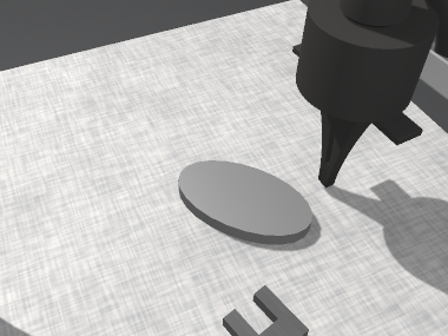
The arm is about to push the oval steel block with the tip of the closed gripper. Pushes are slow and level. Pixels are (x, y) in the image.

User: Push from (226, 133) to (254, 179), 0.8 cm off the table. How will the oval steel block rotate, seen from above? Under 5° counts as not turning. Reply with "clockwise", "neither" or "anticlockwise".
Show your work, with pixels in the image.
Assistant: In the image, it goes mostly down.
The center of mass is at (242, 200).
The push's line passes right of the center of mass.
Pushing down, right of the center of mass, turns it clockwise.
Answer: clockwise
